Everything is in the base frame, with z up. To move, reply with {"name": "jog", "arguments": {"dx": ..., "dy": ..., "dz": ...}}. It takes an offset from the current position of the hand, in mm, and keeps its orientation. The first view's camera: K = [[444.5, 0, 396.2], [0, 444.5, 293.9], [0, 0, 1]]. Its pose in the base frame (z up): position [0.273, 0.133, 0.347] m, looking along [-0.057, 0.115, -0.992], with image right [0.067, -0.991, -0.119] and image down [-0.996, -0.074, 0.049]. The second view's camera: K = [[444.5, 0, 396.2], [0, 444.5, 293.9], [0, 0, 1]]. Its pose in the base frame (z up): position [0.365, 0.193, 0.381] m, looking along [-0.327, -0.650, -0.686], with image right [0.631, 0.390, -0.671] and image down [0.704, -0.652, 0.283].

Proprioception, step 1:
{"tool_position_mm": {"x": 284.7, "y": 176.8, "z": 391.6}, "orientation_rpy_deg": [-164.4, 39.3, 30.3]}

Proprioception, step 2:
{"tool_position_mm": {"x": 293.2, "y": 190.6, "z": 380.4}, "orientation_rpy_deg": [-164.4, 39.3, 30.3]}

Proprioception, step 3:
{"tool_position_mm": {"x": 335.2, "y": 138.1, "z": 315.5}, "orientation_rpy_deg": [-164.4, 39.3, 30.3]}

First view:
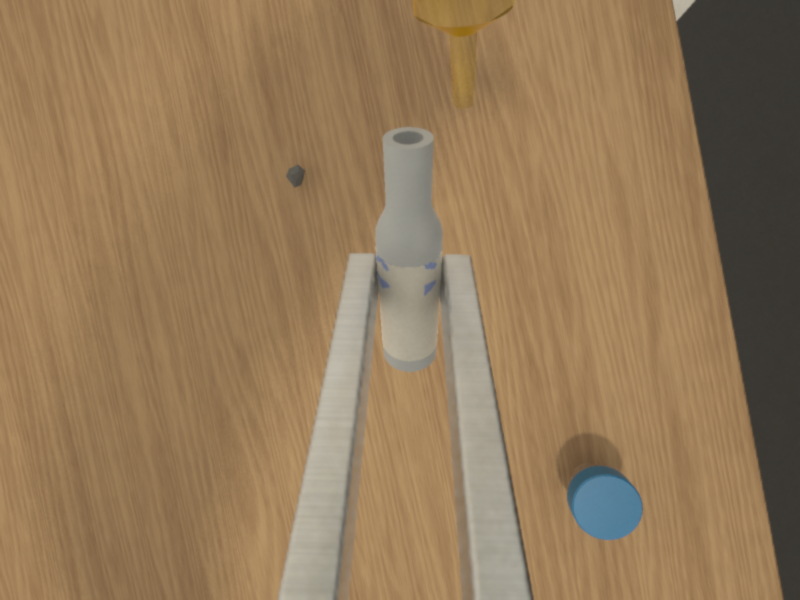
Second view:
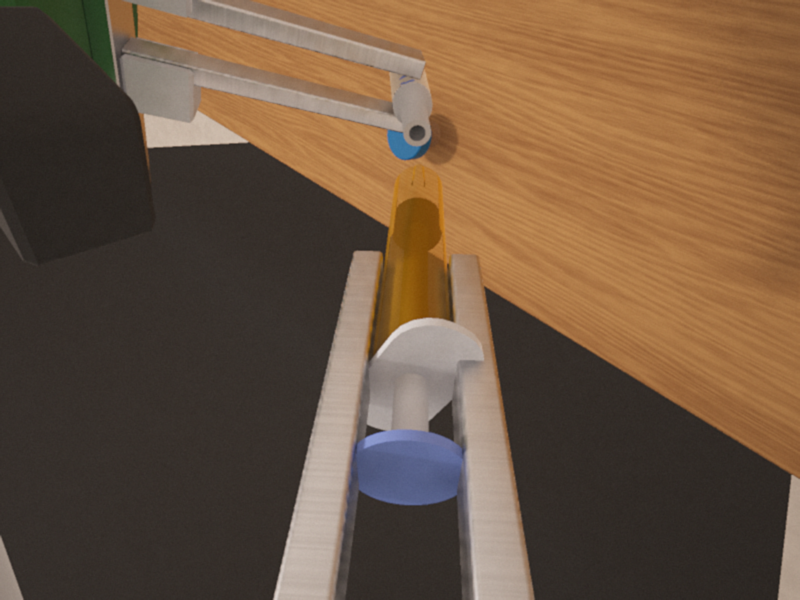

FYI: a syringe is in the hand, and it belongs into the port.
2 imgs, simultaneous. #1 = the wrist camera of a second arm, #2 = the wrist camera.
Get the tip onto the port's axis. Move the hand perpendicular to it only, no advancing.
{"name": "jog", "arguments": {"dx": -2.6, "dy": 8.3, "dz": 3.1}}
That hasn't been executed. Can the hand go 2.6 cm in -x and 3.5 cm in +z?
{"name": "jog", "arguments": {"dx": -26.0, "dy": 0.0, "dz": 35.0}}
